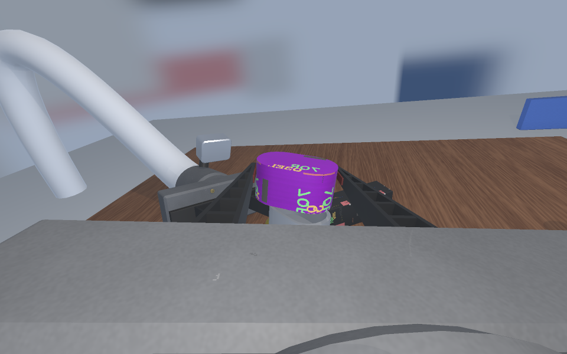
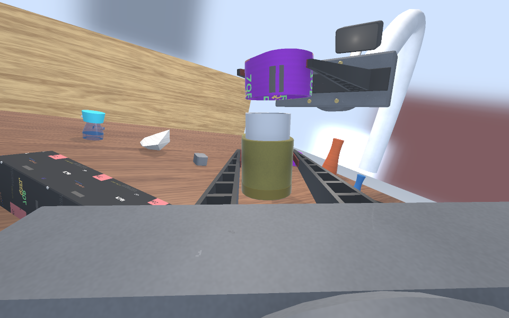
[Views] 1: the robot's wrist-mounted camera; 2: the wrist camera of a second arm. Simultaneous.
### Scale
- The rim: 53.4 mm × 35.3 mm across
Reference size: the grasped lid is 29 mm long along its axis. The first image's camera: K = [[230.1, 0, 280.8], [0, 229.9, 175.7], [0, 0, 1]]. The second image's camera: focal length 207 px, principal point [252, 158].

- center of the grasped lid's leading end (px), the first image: [293, 197]
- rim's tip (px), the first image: [299, 208]
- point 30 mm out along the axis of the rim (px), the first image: [301, 173]
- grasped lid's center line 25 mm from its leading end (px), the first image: [296, 167]
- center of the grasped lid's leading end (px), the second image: [276, 98]
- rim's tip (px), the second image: [266, 113]
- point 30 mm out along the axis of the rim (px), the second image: [267, 74]
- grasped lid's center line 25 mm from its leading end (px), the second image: [276, 65]
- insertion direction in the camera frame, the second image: [-0.01, 0.97, 0.24]
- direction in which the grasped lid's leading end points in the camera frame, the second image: [0.01, 0.98, 0.20]
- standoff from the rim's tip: 12 mm
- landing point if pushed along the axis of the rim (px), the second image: [276, 113]
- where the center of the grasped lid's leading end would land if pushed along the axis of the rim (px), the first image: [292, 211]
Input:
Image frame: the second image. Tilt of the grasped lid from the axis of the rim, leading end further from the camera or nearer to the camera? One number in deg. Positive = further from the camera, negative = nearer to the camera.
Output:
-2
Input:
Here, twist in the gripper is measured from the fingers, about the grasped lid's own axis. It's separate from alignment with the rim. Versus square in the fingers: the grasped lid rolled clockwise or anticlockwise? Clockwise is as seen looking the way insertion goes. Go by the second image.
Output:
clockwise
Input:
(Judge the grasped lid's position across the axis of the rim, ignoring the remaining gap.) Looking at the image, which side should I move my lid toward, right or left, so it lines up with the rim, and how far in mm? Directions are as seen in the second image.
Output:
Left, 8 mm
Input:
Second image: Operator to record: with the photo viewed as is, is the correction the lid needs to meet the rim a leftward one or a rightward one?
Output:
Leftward
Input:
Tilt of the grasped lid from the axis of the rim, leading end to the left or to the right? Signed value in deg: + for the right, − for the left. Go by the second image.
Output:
+1
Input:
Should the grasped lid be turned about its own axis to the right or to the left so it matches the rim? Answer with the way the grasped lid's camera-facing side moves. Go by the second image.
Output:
left
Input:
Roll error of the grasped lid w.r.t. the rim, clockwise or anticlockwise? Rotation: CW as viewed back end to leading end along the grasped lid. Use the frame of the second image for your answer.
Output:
anticlockwise
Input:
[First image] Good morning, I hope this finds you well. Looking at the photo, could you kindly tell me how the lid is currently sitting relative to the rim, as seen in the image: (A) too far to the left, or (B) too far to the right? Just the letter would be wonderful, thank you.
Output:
A
